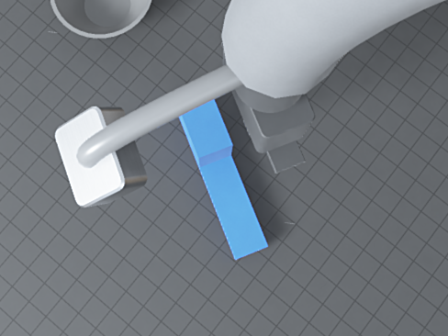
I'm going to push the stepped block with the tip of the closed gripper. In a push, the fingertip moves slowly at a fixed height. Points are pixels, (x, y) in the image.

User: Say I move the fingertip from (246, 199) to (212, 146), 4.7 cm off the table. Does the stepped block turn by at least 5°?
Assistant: No.
